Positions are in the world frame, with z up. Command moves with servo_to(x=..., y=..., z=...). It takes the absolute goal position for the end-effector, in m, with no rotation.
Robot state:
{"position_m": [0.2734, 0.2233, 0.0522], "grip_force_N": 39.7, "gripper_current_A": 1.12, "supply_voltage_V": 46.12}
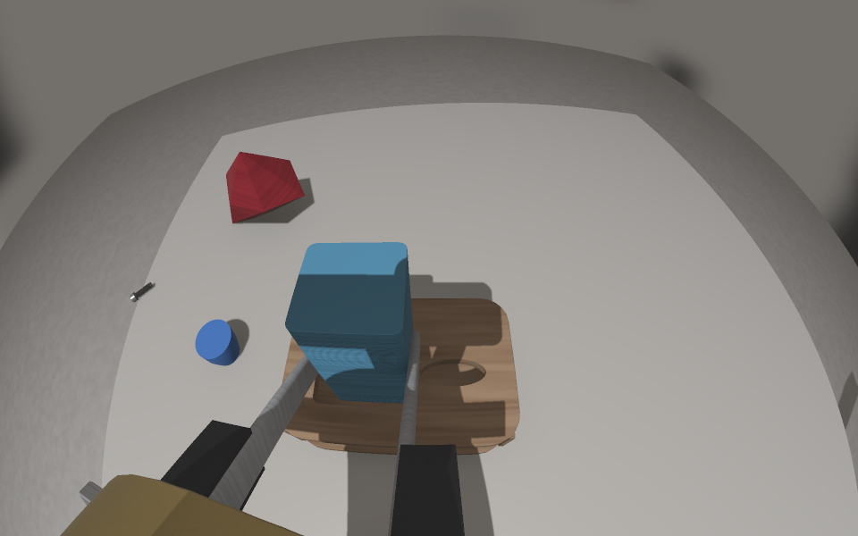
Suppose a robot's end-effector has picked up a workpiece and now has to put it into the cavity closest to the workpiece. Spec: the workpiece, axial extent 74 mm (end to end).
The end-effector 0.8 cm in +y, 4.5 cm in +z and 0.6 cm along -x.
servo_to(x=0.2674, y=0.2313, z=0.0972)
